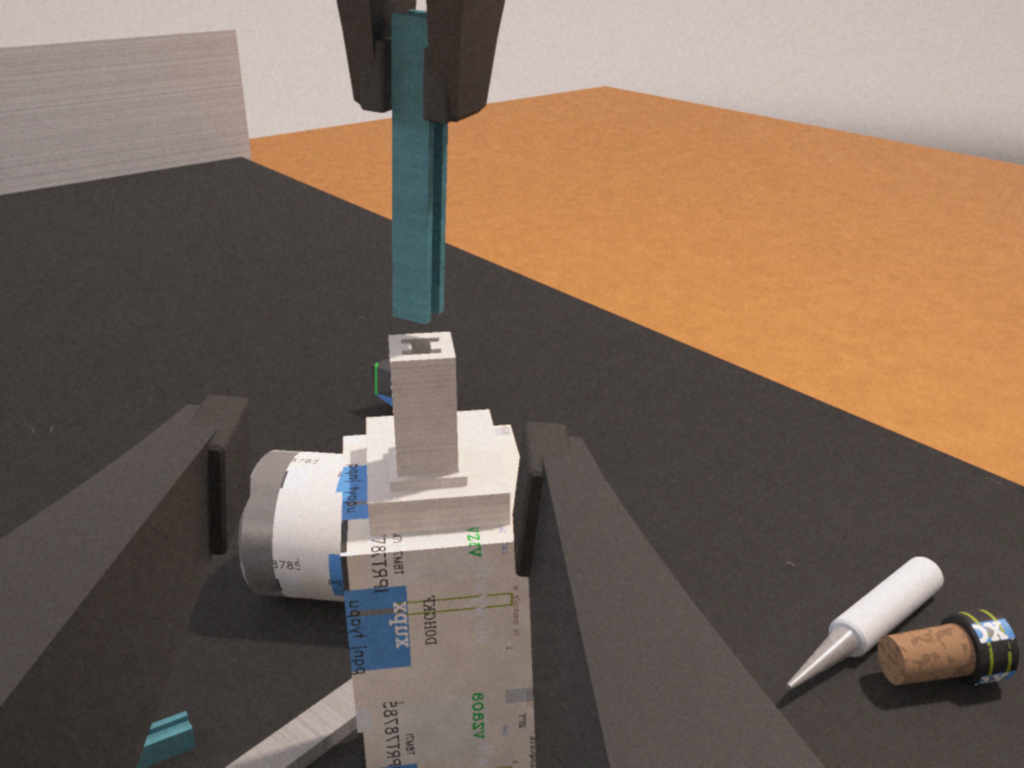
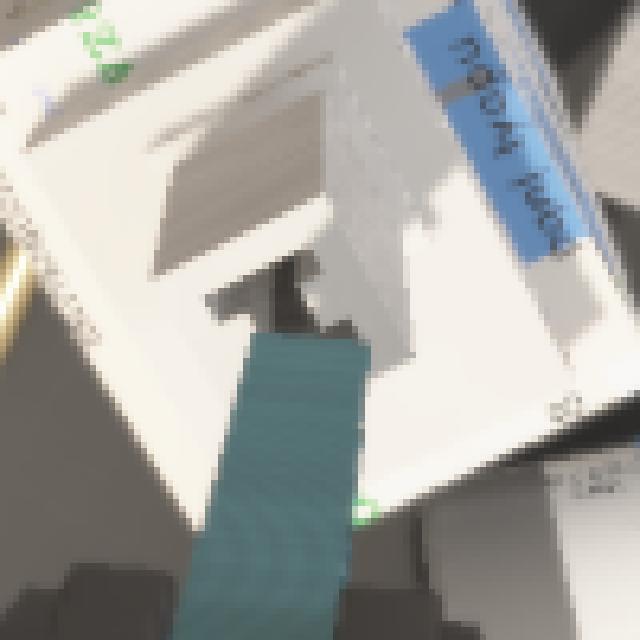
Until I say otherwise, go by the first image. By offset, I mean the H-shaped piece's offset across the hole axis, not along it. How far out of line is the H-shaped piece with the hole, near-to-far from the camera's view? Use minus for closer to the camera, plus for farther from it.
+3.9 mm
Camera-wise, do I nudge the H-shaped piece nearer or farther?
nearer
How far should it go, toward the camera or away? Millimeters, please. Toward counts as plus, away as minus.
+3.9 mm
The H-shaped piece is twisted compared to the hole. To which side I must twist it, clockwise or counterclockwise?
Counterclockwise
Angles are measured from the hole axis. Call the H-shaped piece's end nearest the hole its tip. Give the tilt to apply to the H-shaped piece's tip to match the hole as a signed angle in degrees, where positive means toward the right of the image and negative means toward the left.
+3°
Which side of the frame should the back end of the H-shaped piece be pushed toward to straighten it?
Left
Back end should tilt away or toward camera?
away
